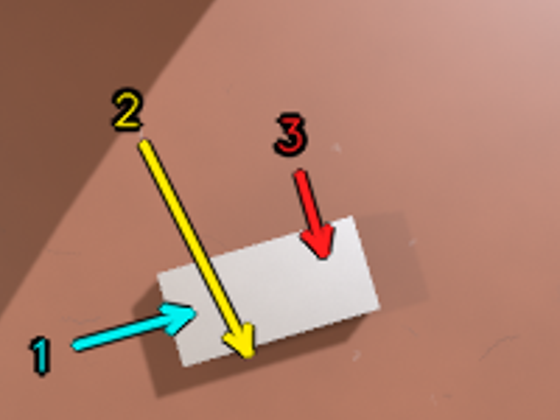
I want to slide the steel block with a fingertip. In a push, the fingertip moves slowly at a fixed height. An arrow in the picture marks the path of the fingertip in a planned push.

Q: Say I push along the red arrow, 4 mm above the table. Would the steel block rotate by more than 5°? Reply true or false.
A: true
